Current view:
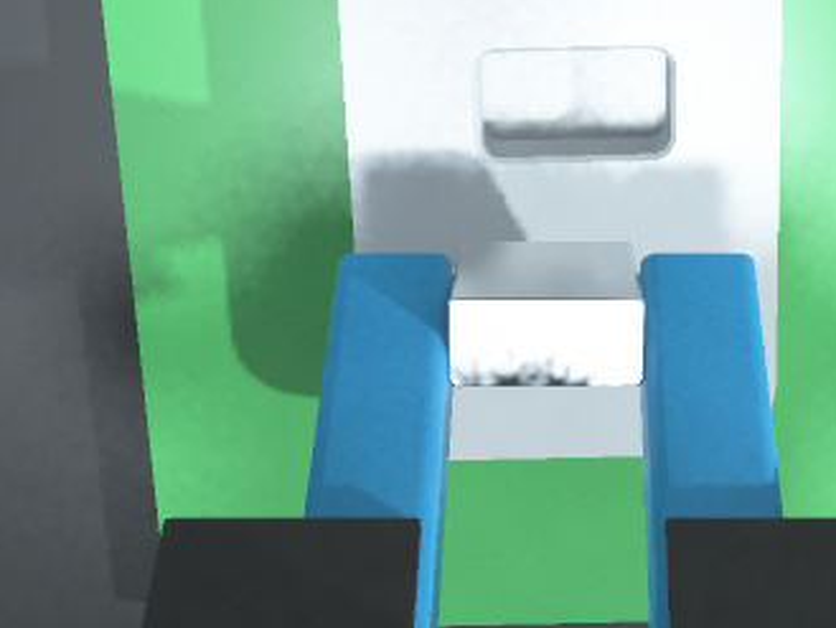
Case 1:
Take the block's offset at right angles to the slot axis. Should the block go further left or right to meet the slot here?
right
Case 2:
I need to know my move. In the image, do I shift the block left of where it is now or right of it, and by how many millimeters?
Right of it, 3.0 mm
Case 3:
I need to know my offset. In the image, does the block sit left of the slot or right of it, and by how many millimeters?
Left of it, 3.0 mm
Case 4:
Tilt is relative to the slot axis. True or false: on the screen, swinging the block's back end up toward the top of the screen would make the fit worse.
True
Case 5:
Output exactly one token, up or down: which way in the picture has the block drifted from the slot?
down
